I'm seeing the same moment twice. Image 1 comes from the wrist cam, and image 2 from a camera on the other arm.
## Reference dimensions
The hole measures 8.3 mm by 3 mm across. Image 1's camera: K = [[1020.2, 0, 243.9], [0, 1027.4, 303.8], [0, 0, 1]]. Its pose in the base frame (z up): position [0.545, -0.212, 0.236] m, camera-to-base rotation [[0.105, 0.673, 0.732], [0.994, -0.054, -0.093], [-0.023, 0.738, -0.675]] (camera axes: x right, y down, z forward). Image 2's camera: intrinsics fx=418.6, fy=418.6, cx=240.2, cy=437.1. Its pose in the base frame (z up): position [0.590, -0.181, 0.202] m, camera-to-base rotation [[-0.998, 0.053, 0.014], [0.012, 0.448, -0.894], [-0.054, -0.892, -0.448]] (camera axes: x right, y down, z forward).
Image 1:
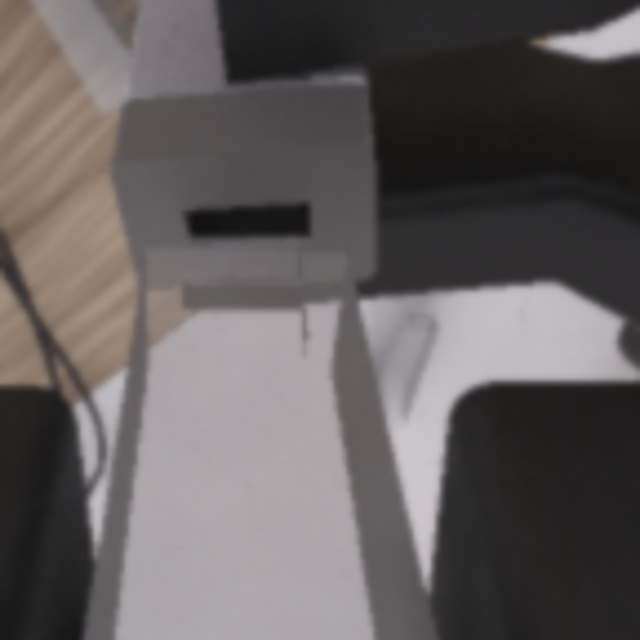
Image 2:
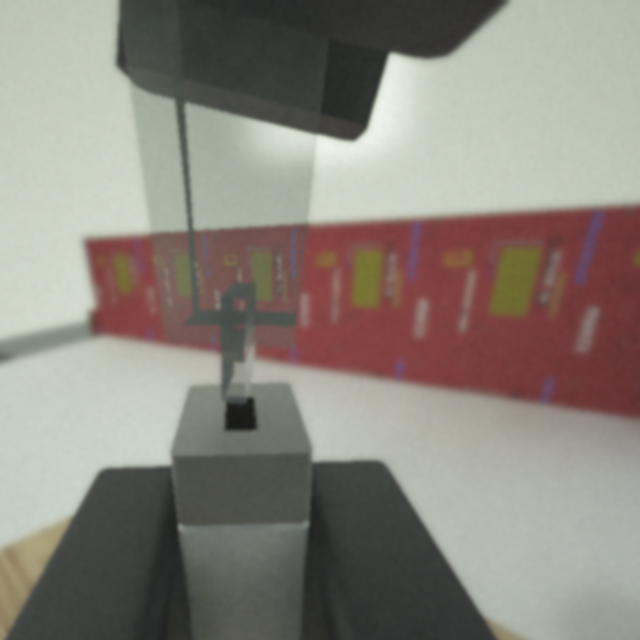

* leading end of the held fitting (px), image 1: (241, 248)
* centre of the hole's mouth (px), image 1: (248, 223)
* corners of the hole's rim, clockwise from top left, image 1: (183, 210), (309, 201), (312, 236), (189, 244)
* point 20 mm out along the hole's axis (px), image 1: (239, 478)
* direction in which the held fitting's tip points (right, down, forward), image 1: [-0.02, -0.69, 0.72]
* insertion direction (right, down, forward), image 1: [0.02, -0.72, 0.70]
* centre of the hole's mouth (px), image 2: (240, 412)
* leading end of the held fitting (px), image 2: (239, 387)
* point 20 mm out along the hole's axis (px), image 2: (233, 163)
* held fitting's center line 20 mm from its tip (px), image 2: (240, 123)
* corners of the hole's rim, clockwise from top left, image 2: (225, 396), (254, 396), (258, 430), (223, 431)
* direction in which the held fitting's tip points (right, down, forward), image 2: [-0.01, 0.87, 0.49]
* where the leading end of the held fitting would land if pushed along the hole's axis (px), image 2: (239, 410)
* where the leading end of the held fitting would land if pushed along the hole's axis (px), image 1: (242, 224)

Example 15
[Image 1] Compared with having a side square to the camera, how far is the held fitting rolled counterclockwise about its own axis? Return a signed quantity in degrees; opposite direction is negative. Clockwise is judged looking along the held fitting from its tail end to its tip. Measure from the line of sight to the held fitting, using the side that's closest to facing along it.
-4

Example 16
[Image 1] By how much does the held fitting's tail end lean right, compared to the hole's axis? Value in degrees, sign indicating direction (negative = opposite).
3

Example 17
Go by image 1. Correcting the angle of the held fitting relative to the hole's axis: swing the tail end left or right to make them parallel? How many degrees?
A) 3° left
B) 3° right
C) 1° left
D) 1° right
A

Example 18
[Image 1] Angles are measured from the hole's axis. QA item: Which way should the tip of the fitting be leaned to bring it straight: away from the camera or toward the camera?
The tip should be leaned 2° toward the camera.

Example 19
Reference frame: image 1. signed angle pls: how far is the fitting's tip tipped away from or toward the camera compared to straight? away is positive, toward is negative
+2°

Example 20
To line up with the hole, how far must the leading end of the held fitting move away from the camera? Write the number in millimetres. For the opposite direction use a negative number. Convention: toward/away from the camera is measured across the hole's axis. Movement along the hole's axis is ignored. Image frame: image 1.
-0.1

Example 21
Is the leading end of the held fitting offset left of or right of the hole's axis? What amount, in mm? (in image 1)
left, 0.4 mm

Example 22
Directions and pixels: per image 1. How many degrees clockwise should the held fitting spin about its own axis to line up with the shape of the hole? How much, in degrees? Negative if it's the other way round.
-9
